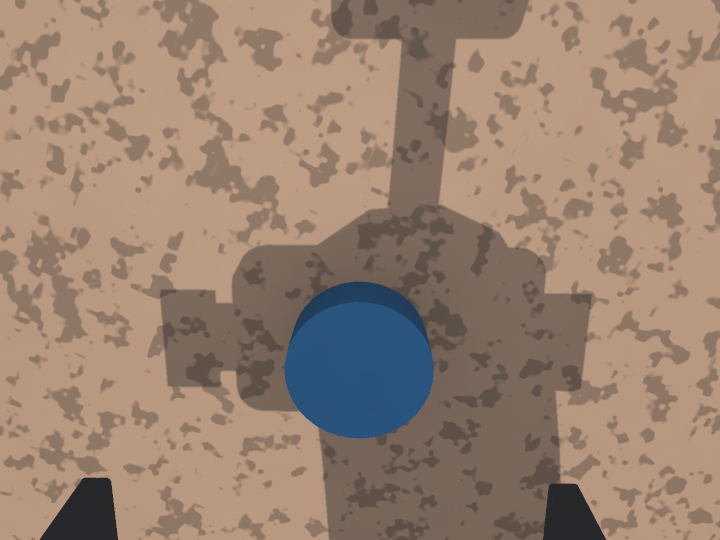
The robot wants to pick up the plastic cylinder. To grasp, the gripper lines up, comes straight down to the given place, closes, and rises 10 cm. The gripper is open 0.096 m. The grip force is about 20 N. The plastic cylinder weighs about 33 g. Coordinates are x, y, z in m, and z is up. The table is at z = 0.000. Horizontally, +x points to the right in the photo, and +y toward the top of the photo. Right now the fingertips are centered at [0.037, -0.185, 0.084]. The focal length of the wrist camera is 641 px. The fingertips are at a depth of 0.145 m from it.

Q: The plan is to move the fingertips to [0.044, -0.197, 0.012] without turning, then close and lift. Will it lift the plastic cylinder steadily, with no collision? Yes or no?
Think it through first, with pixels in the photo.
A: Open fingertips: [222, 406] and [506, 409]
Their height above the table: 0.012 m
Way in: clear.
The fingers overlap it by 0.009 m from their tips.
Width at the pads: 0.044 m
Once gripped, the pads press on it about 20° from head-on.
Weight: about 33 g
Center of mass: [359, 358], 0.015 m horizontally from the middle of where it's gripped
The pads can hold that.
Answer: Yes

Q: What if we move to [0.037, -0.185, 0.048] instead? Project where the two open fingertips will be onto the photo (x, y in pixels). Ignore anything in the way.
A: [165, 434] and [508, 438]

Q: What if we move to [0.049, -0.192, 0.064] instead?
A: [199, 486] and [569, 491]

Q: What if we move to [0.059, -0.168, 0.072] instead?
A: [221, 421] and [629, 426]

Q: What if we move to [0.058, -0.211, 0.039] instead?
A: [252, 490] and [568, 494]

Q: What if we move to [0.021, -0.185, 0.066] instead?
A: [81, 471] and [460, 476]

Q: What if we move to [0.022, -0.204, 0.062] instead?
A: [100, 521] and [459, 525]
